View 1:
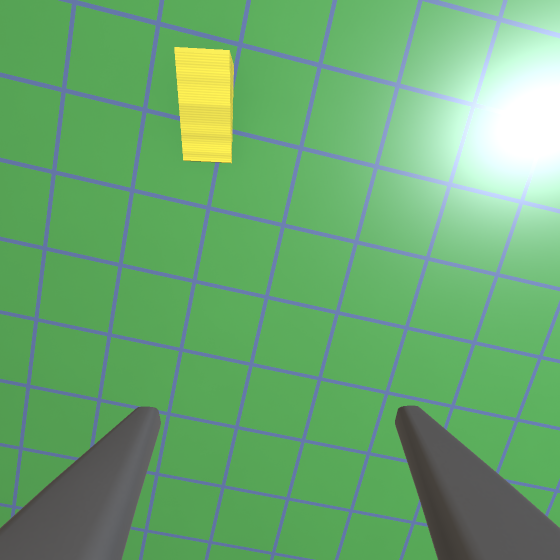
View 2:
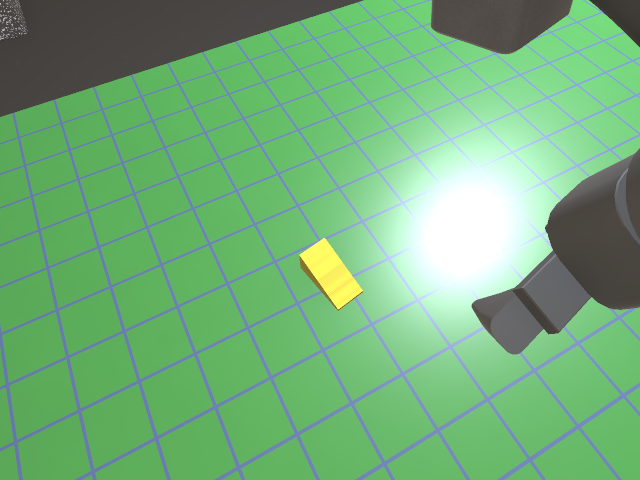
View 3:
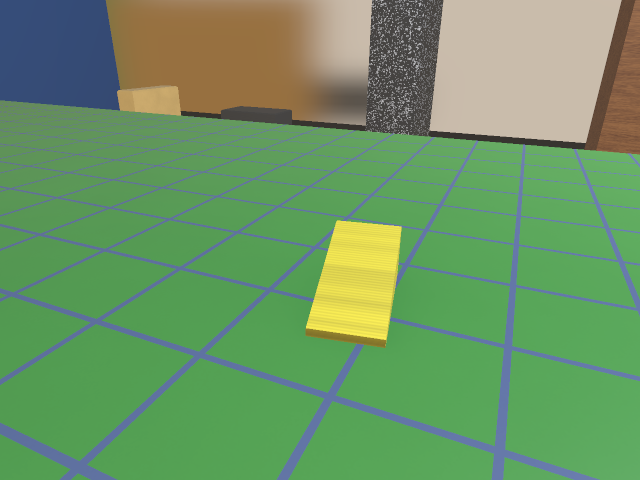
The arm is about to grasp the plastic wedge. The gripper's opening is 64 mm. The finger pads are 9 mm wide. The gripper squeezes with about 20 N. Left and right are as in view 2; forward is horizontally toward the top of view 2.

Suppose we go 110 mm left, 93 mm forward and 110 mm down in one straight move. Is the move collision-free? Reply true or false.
true
